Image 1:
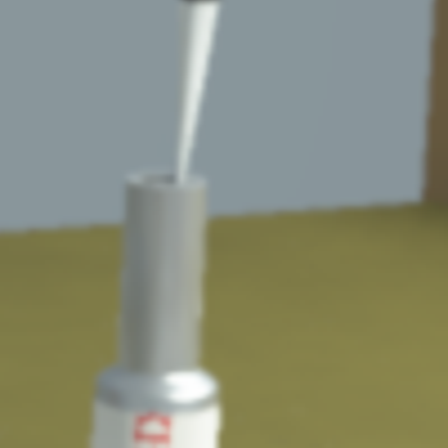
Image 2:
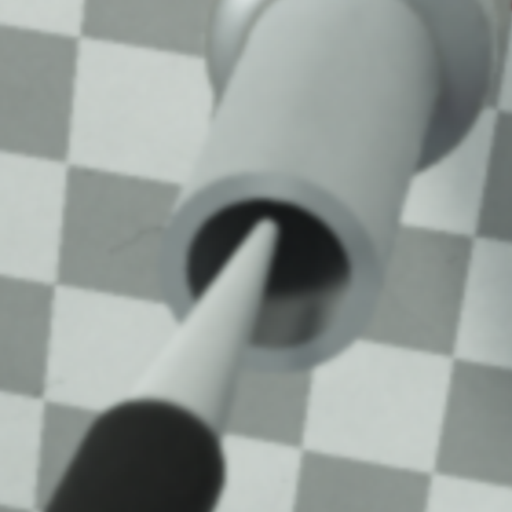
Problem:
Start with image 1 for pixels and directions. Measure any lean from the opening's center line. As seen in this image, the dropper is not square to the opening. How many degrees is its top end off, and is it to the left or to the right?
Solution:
3 degrees, to the right
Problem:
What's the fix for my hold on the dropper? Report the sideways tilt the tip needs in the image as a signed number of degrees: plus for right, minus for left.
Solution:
3°
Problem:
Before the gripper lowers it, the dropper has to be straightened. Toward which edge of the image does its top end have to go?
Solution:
Left
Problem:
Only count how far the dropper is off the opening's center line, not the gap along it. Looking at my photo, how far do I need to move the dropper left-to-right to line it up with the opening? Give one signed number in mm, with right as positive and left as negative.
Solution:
-2.3 mm
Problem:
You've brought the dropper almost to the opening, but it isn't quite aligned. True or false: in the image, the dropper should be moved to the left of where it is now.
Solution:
True
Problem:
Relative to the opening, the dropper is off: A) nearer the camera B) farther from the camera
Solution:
A
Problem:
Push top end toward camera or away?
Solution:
away
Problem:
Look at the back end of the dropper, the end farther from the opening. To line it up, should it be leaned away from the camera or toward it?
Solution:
Away
